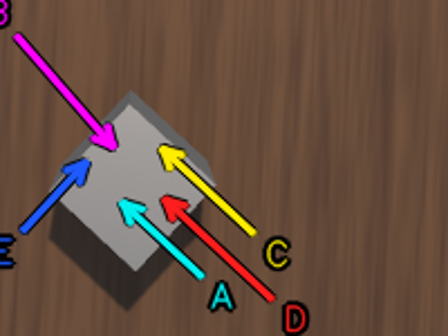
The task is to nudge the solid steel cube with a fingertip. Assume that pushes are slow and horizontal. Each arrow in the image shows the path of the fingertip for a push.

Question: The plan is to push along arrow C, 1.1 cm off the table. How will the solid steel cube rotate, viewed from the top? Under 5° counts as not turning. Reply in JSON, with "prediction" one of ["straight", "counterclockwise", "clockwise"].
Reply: {"prediction": "counterclockwise"}
